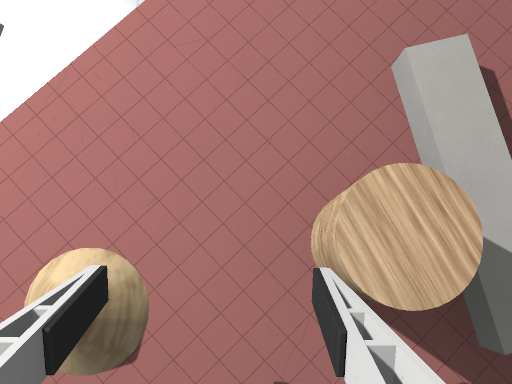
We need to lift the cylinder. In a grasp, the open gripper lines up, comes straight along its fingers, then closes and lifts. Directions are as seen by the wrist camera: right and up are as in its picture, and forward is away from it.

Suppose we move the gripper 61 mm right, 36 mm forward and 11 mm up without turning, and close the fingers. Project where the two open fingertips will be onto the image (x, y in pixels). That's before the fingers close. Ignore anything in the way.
(307, 233) and (464, 235)

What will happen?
It's held firmly, and lifts cleanly.
